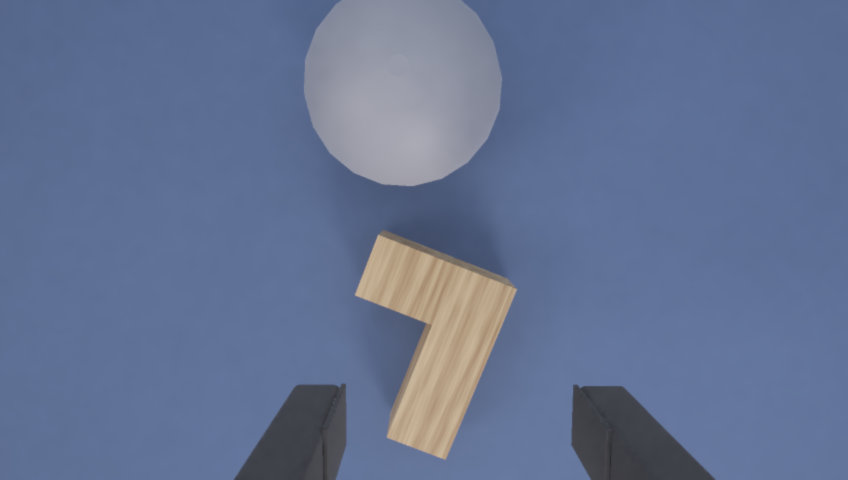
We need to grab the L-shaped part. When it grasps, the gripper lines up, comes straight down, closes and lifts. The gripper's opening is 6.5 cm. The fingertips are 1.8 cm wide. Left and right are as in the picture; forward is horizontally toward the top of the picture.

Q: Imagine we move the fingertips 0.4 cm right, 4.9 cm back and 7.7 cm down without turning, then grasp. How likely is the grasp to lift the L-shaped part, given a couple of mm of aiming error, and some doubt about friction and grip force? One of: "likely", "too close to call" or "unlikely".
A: too close to call

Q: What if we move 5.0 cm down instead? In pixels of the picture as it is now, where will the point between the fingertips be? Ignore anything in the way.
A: (451, 358)

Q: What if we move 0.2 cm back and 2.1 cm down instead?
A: (455, 392)

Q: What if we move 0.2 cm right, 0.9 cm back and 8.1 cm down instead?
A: (451, 355)
